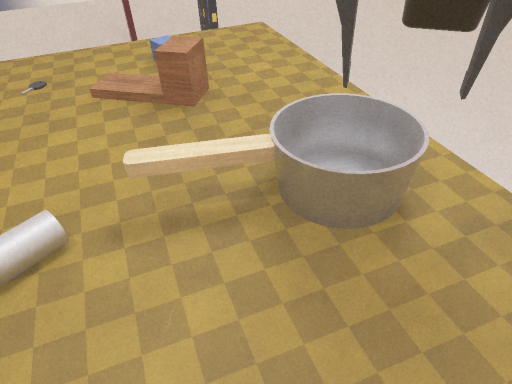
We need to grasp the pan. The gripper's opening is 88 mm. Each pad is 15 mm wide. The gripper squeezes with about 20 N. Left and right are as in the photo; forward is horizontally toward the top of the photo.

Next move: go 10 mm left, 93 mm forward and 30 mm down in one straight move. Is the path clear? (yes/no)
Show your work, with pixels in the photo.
Path of the gripper's tip: (401, 90) to (360, 78)
Height above the table: 99 mm to 70 mm
Nothing is in the way.
Answer: yes
